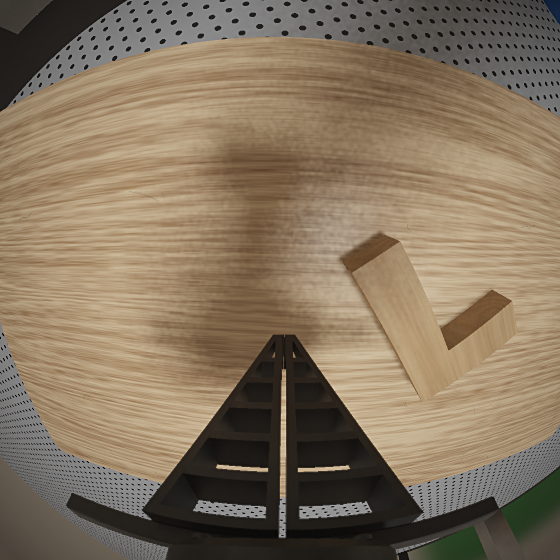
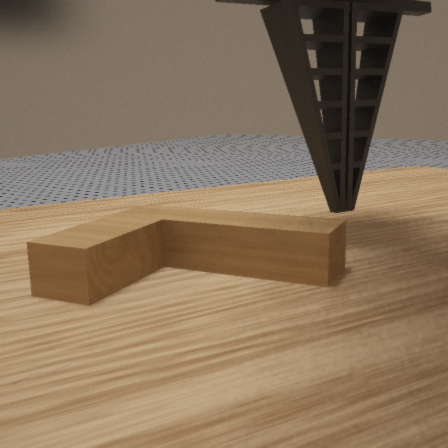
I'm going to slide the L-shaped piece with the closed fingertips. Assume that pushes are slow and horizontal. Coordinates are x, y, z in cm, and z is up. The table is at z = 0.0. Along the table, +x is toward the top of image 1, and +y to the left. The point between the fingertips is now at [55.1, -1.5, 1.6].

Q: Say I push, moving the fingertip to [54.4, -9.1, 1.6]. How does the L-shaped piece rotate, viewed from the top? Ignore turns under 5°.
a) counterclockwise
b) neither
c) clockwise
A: b

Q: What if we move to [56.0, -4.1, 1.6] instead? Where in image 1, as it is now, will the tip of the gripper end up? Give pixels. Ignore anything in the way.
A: [334, 322]
